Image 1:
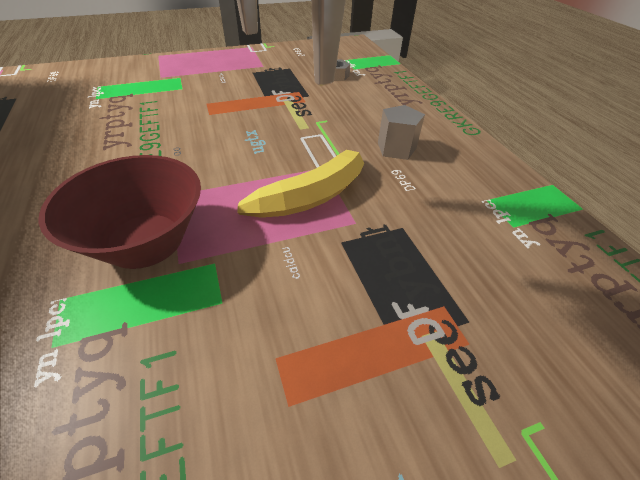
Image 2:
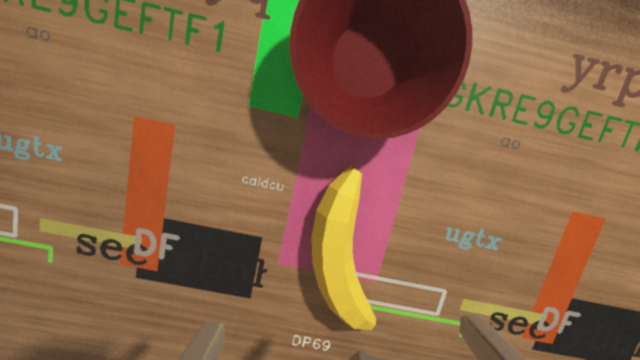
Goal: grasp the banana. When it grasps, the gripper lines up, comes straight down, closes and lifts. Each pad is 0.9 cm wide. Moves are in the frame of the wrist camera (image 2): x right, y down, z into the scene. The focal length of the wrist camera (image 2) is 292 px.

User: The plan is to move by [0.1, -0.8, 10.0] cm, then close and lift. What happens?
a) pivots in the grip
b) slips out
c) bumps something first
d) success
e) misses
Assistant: e

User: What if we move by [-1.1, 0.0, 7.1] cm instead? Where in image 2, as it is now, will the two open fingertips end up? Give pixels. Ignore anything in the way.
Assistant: [244, 269] and [385, 266]
